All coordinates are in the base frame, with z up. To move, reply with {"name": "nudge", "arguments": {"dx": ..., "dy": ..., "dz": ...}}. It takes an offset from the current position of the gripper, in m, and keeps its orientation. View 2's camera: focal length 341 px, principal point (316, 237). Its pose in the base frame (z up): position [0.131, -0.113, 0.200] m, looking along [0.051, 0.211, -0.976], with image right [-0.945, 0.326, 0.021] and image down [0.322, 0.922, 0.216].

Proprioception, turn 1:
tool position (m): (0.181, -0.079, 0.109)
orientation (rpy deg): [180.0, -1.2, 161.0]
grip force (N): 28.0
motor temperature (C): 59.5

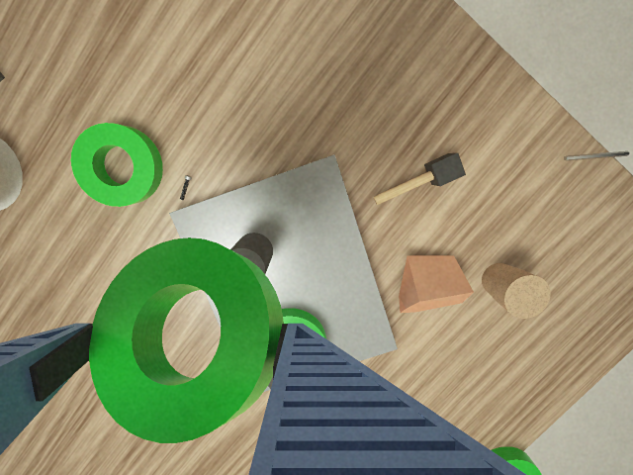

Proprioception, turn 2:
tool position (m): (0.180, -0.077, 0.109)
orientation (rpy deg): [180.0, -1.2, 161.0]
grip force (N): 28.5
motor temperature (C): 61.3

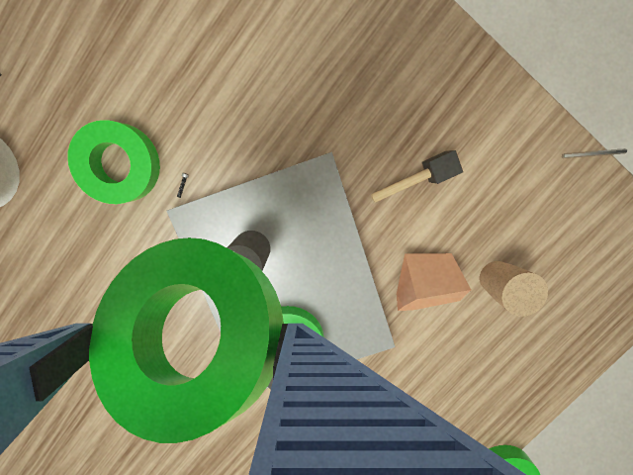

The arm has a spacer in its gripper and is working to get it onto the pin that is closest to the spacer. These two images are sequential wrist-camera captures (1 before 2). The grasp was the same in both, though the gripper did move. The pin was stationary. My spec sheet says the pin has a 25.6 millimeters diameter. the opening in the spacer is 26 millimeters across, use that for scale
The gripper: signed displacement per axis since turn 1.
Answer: (-0.001, 0.002, 0.000)
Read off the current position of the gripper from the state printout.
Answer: (0.180, -0.077, 0.109)
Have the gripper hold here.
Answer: {"name": "nudge", "arguments": {"dx": 0.000, "dy": 0.000, "dz": 0.000}}
